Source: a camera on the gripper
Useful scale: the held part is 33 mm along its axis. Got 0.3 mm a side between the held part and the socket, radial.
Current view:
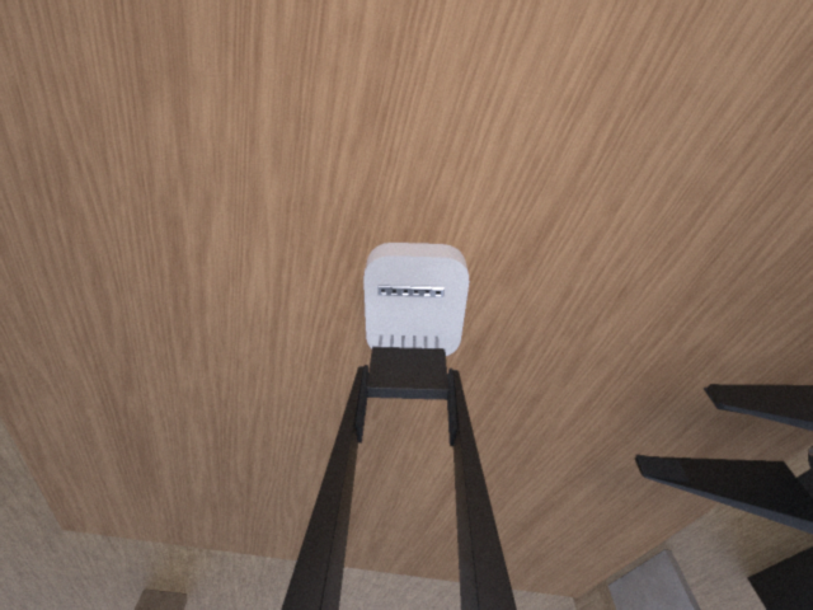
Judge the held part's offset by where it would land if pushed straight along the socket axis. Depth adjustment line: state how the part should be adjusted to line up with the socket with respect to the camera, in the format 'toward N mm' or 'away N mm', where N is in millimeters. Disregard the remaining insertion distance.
toward 15.8 mm
